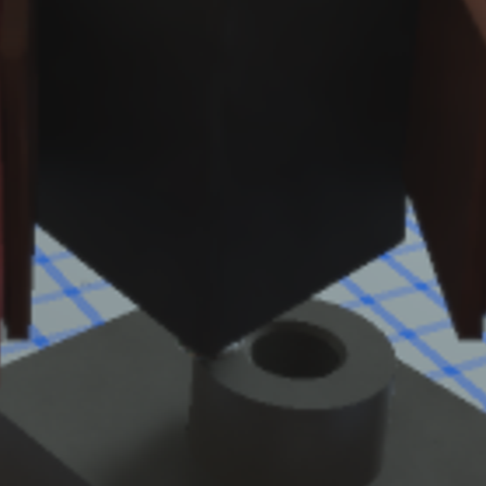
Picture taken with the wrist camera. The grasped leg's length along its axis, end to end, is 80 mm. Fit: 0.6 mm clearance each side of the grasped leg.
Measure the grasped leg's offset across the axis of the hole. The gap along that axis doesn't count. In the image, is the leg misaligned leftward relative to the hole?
Yes
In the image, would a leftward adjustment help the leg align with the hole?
No
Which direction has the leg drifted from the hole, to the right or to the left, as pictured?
It has drifted to the left.
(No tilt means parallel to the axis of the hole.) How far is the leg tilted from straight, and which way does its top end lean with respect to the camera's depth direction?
9 degrees, top end toward the camera
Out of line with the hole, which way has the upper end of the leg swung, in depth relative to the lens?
Toward the lens
